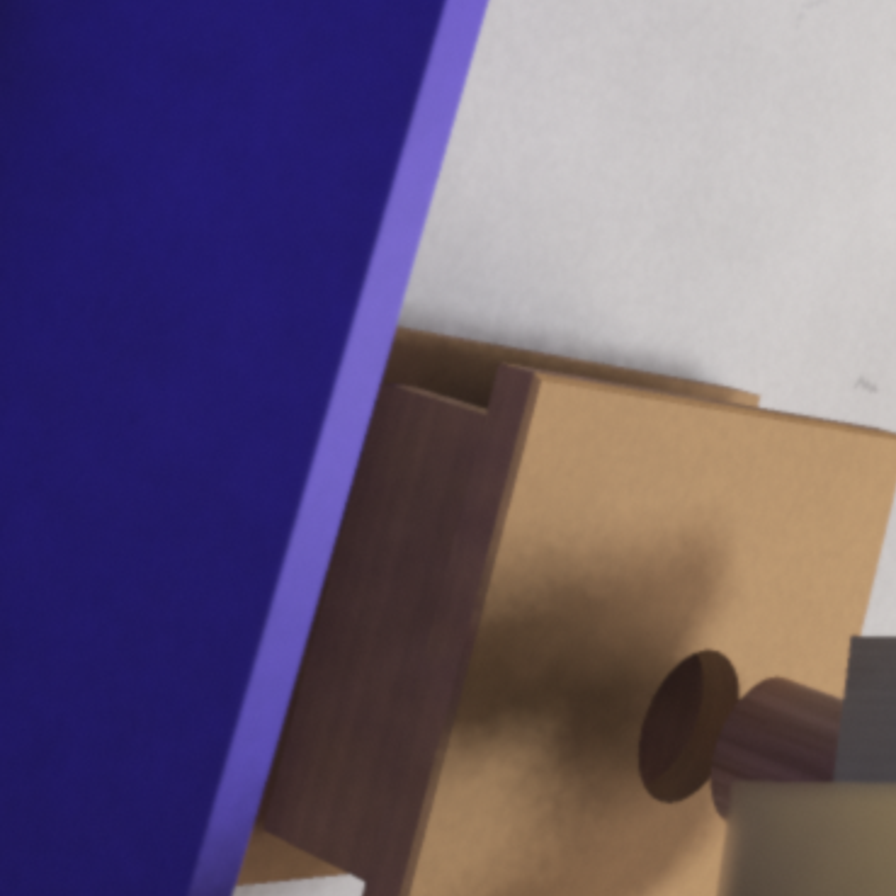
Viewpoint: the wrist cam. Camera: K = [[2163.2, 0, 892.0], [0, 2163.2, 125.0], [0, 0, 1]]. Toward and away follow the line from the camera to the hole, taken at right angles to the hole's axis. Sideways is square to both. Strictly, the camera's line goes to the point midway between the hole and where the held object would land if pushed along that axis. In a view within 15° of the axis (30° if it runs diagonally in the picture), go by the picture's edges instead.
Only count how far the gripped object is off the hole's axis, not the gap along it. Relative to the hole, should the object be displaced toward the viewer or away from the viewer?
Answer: Toward the viewer
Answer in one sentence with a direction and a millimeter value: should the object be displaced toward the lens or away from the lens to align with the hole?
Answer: It should be displaced 2.2 mm toward the lens.
